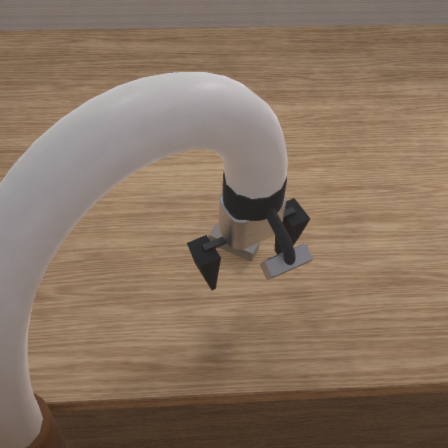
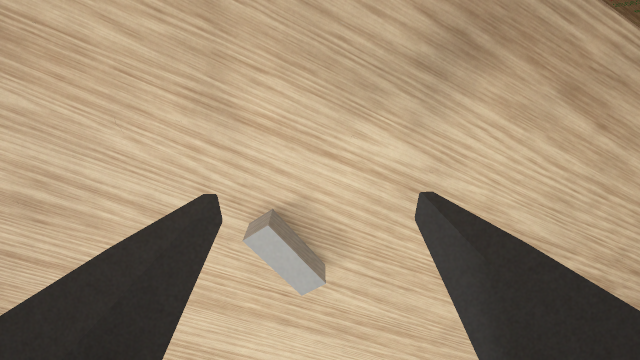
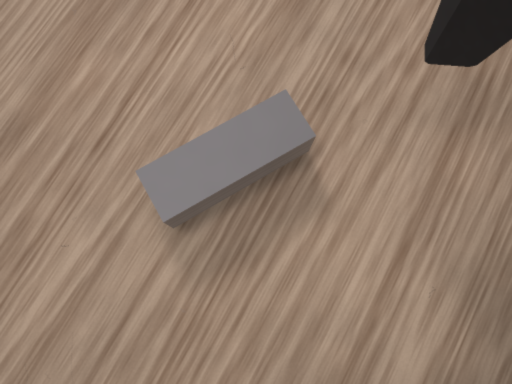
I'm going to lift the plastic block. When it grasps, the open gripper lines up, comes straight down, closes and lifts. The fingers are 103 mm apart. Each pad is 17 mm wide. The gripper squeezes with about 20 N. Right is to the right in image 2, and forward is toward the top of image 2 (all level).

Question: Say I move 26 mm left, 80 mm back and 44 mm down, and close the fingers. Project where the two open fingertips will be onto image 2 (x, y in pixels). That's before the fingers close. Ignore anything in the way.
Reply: [223, 260] and [349, 258]

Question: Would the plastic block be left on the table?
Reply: No

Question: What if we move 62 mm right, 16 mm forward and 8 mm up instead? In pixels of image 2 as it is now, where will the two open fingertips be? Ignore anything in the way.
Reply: [340, 187] and [560, 185]

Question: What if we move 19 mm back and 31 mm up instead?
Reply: [204, 281] and [433, 278]

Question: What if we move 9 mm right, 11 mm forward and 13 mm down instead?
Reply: [241, 177] and [429, 175]

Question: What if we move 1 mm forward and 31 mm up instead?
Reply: [194, 247] and [442, 244]

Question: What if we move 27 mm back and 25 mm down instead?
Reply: [240, 221] and [396, 219]

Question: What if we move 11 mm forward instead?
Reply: [216, 188] and [420, 186]

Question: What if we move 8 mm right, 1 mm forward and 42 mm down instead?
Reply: [252, 171] and [406, 169]
